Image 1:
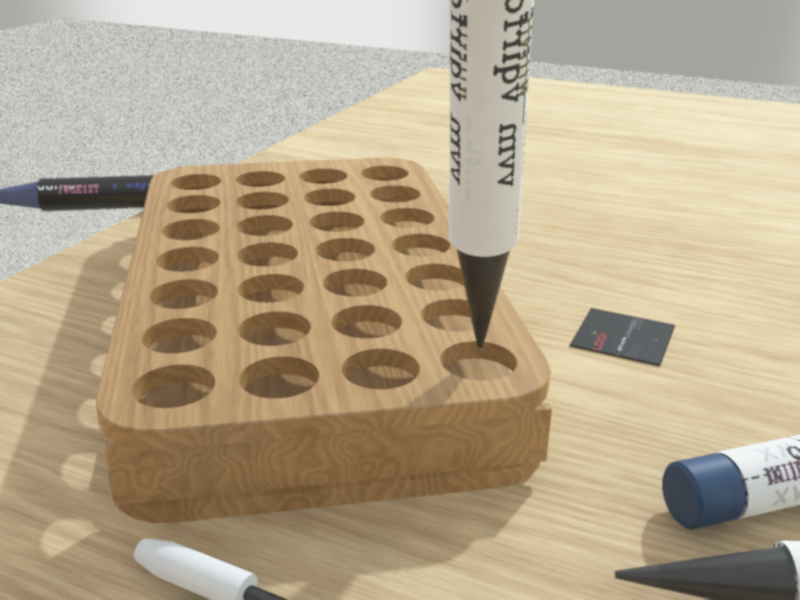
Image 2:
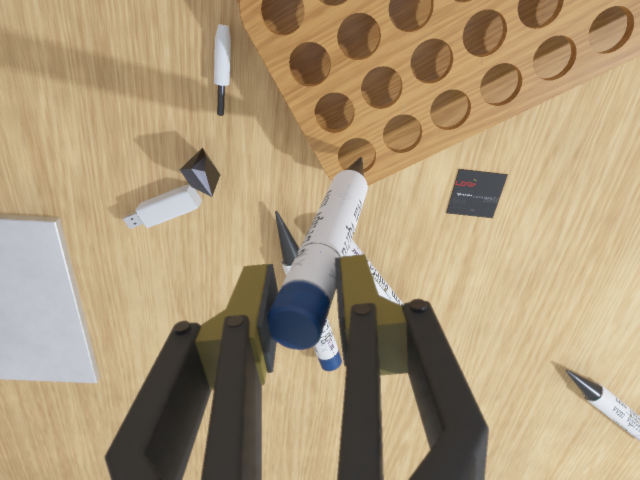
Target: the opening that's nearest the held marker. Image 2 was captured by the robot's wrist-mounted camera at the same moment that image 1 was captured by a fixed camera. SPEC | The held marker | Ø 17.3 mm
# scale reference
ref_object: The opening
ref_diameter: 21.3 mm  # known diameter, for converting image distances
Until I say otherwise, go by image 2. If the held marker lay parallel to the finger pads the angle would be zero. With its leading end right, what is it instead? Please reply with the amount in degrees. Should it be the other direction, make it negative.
12.9

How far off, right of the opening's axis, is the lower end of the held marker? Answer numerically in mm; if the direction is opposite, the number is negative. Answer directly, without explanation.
1.8

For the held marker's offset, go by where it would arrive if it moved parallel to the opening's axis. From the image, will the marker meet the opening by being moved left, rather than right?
Yes

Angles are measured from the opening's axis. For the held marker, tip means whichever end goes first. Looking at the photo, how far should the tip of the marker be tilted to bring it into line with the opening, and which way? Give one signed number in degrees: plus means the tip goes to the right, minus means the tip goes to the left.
-12.8°

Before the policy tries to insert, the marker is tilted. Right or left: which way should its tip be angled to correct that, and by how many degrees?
Left, 12.8 degrees

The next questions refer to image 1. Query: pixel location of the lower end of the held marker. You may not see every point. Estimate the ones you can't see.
[480, 345]

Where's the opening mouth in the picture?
[478, 360]

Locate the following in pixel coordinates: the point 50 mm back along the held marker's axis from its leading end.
[485, 191]

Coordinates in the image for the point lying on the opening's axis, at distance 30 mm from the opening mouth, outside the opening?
[484, 260]

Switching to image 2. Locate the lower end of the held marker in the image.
[360, 158]

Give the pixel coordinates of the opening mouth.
[356, 156]

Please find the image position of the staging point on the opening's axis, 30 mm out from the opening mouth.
[361, 177]

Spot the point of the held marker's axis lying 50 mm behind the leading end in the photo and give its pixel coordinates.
[344, 198]

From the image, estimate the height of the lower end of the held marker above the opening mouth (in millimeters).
3.5 mm

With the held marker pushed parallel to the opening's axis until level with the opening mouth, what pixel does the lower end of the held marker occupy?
[360, 156]

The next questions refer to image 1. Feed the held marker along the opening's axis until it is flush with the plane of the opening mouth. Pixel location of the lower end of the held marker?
[479, 356]
